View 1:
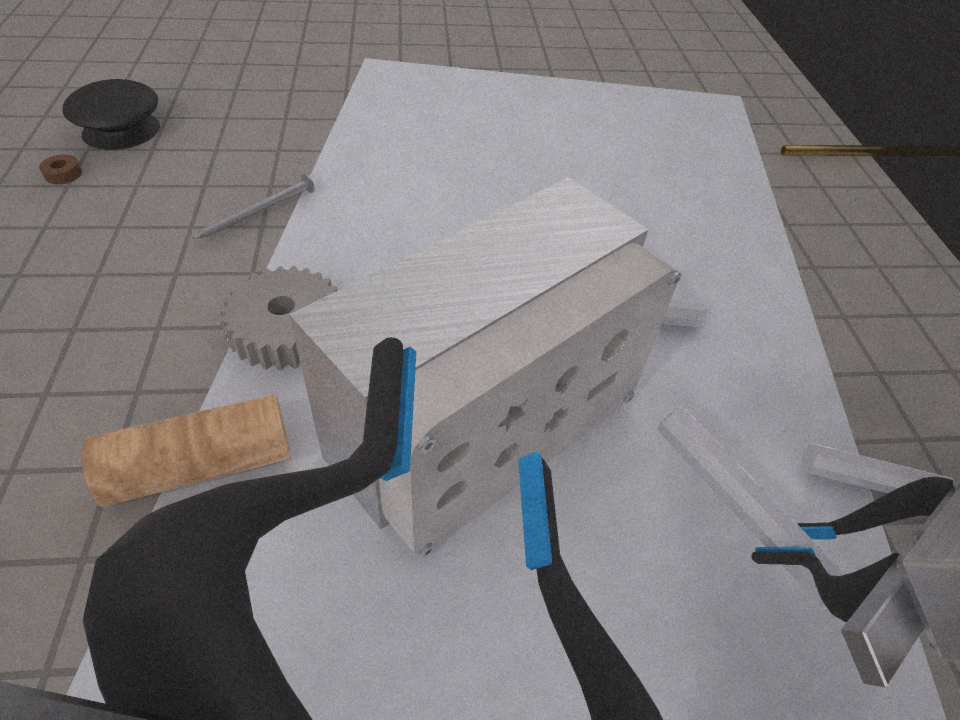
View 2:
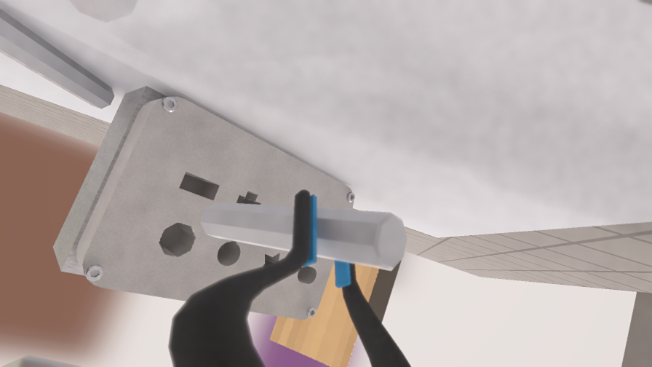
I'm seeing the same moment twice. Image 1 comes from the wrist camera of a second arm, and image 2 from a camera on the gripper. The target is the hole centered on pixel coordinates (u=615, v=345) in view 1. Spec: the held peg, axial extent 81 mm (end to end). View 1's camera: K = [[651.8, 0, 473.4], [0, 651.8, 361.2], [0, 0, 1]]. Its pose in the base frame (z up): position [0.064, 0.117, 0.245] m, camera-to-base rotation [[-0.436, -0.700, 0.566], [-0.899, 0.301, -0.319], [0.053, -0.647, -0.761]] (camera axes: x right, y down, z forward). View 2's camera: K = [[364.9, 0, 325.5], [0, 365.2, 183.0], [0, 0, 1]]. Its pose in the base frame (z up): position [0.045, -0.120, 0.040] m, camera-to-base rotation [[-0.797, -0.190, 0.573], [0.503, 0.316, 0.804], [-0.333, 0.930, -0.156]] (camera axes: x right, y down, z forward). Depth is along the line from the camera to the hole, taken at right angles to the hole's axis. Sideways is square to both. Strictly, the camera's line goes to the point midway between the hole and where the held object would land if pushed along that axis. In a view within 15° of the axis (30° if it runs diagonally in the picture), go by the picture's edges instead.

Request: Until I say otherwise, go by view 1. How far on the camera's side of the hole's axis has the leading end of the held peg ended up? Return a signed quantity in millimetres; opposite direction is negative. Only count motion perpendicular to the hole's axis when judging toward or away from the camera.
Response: -12
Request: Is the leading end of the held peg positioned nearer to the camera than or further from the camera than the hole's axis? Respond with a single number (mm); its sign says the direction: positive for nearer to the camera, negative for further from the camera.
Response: -12
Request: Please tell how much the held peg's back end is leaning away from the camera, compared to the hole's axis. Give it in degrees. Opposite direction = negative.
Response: +3.9
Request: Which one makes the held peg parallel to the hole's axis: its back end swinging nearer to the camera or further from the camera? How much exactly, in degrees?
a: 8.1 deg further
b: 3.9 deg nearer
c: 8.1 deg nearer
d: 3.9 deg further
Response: b
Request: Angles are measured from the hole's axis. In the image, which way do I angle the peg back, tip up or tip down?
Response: Tip down
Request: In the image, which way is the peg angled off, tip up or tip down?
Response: Tip up
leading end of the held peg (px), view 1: (669, 417)
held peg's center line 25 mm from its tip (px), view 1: (717, 467)
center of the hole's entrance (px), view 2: (177, 239)
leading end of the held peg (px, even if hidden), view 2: (216, 219)
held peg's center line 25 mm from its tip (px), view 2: (254, 224)
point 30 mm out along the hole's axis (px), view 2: (203, 257)
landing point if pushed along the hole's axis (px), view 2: (188, 207)
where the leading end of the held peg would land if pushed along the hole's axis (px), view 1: (609, 368)
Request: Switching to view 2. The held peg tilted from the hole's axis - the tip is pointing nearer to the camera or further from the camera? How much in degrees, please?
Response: 1.9 deg nearer
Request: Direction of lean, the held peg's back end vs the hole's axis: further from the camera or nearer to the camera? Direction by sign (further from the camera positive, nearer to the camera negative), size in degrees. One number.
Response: +1.9
